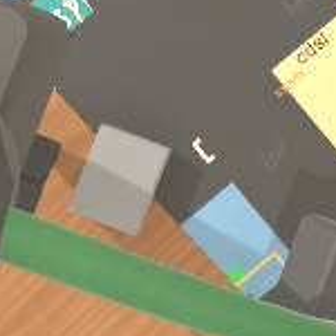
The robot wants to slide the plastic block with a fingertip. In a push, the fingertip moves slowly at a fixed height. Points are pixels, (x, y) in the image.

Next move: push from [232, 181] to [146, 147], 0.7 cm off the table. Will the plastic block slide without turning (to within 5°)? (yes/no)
no

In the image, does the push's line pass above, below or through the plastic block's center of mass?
Above it

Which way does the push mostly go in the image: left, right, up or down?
left
